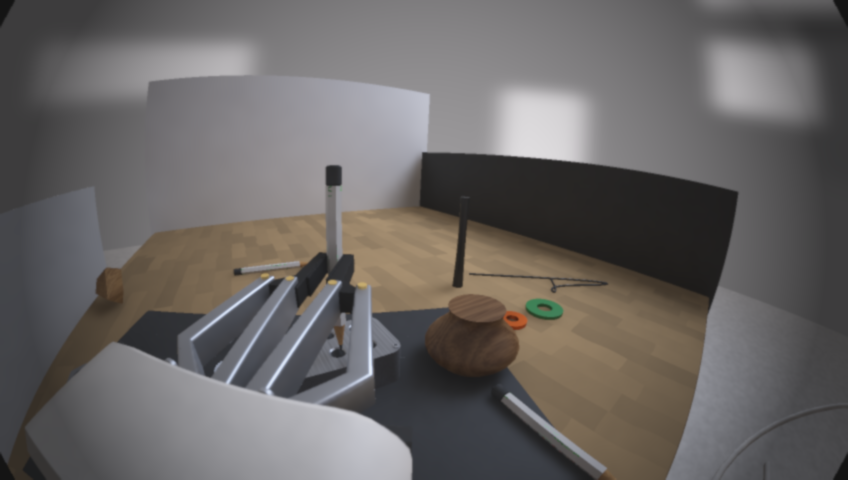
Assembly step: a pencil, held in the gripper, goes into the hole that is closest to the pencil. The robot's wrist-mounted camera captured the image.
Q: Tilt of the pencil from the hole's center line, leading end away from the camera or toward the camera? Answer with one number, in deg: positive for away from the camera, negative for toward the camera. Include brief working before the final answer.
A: If it were straight, the pencil would be seen about 53° from end-on
It's seen about 59° from end-on
Its rear end leans 59 - 53 = 6° away from the camera, so its leading end points toward the camera
=> -6

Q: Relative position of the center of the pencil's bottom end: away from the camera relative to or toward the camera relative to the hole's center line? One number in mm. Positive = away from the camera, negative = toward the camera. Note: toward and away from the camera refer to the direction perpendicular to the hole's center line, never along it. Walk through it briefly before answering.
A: Leading end at (341, 350), hole at (337, 352)
Gap along the axis ≈ 2.9 mm
Pushed straight in, it lands at (341, 353)
Its miss has a component of 1.5 px toward the camera
Scale that way ≈ 0.83 px/mm
Offset = 1.5 / 0.83 = 1.8 mm
=> -1.8
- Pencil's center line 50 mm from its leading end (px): (335, 284)
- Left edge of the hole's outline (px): (330, 352)
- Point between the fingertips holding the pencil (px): (336, 261)
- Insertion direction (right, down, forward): [-0.05, 0.96, 0.27]
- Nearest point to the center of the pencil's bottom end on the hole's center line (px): (337, 349)
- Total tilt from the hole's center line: 6 degrees
